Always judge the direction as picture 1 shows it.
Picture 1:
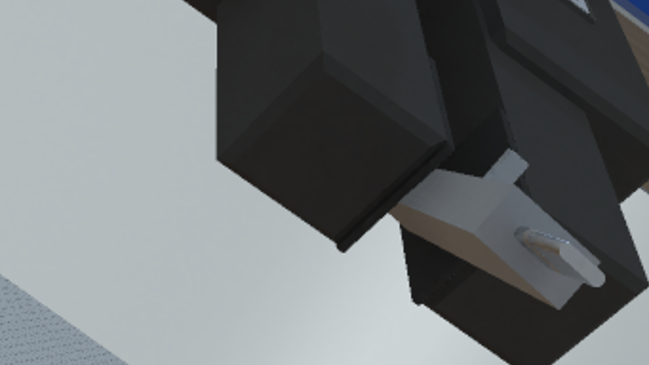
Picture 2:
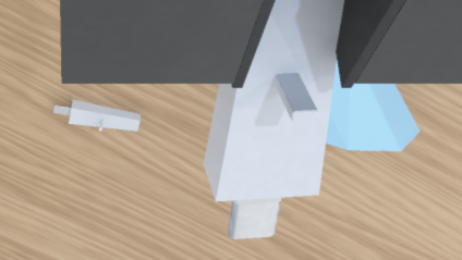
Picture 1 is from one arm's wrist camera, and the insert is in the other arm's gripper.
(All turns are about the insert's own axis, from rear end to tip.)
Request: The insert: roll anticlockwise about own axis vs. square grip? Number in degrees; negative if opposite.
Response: -6
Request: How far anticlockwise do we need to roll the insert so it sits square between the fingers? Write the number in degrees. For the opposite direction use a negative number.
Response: 6
